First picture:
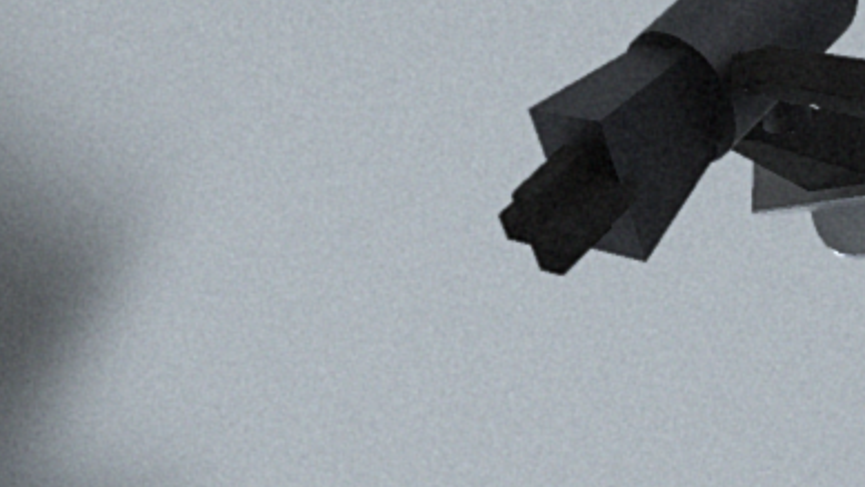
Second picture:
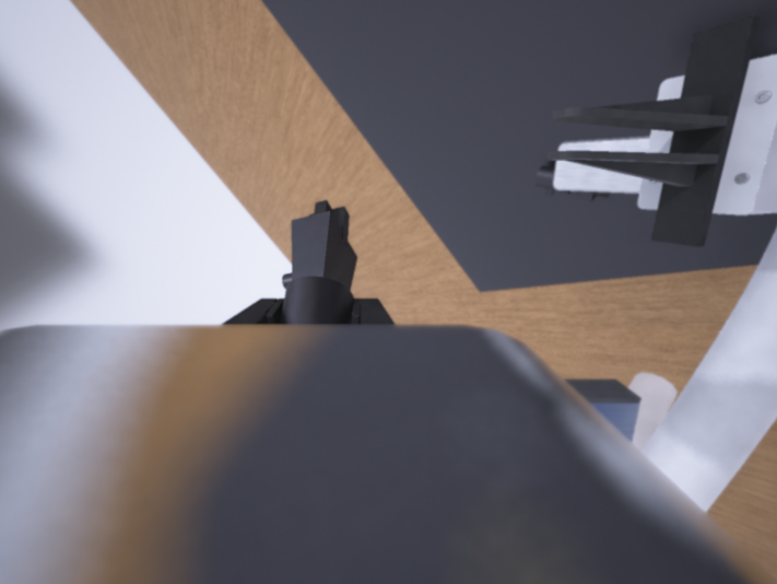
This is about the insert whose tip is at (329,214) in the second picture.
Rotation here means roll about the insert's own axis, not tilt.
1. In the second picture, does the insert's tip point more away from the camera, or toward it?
away

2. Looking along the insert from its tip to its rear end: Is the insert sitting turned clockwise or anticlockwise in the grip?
clockwise

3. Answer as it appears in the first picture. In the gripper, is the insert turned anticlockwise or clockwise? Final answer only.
clockwise

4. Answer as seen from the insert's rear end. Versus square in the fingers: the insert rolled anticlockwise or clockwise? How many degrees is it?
19.5° anticlockwise
